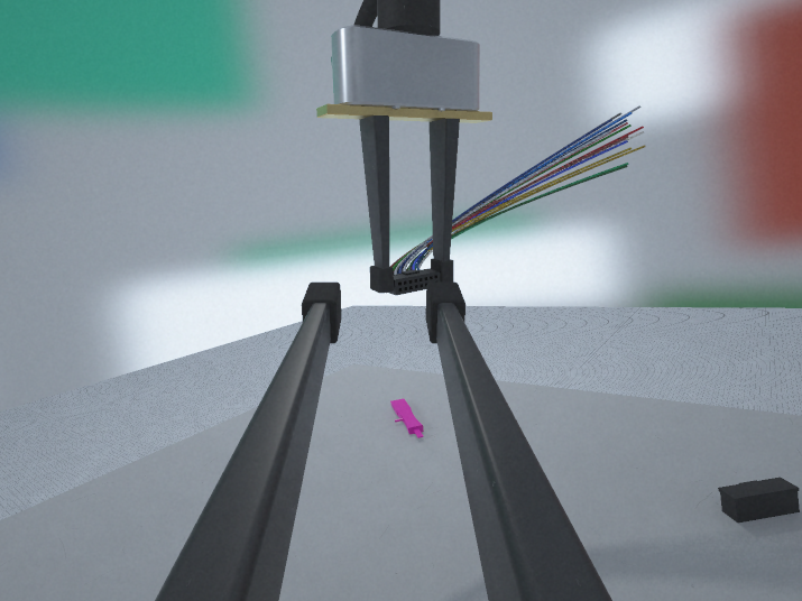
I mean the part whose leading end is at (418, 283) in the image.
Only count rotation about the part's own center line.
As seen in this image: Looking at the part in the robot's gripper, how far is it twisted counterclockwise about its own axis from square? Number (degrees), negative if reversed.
2
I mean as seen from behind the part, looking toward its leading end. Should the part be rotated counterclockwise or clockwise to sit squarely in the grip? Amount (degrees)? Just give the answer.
Counterclockwise, 2°
